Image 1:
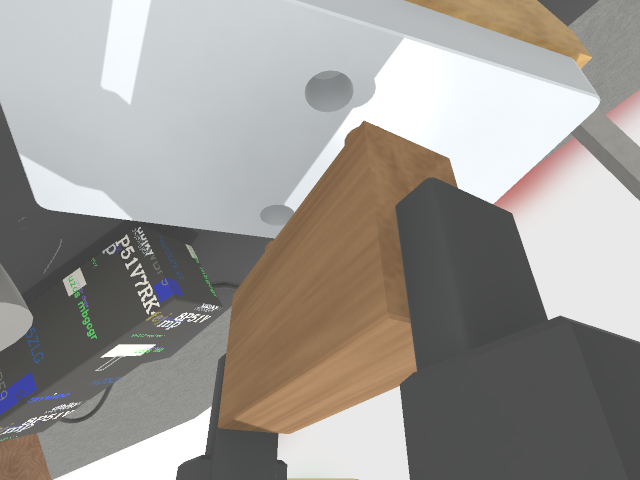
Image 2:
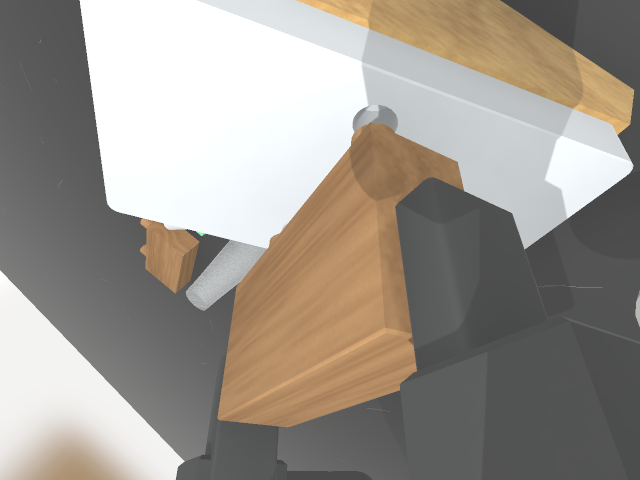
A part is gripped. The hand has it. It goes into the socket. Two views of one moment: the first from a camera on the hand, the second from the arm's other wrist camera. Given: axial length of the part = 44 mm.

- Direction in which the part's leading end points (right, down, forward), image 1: [-0.02, -0.81, 0.58]
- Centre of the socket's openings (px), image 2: (339, 186)
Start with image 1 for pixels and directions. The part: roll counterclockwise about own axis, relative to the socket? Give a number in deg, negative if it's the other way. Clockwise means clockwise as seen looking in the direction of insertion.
-9
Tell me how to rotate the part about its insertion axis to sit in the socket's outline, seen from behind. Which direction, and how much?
Counterclockwise, 9 degrees
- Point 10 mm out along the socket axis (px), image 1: (300, 197)
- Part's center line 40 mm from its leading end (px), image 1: (320, 371)
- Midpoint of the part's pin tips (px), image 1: (317, 201)
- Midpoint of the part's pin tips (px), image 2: (322, 197)
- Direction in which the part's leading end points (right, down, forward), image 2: [0.02, -0.84, 0.55]
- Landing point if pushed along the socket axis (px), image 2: (324, 173)
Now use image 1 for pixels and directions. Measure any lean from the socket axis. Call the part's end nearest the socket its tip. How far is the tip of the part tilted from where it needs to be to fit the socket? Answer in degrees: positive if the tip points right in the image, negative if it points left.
+3°
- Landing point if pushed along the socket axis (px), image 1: (315, 176)
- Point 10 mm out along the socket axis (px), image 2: (337, 217)
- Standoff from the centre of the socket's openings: 8.0 mm
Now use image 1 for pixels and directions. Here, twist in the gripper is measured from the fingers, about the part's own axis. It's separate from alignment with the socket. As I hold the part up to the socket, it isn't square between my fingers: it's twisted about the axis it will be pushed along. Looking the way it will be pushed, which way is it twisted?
Counterclockwise
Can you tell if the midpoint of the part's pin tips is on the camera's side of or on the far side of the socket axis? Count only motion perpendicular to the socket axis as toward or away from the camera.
Far side
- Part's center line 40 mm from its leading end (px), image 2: (319, 372)
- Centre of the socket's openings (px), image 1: (299, 164)
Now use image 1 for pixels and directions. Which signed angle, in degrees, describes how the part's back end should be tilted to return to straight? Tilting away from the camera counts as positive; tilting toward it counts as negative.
+3°
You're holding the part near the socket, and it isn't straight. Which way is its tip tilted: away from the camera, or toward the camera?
away
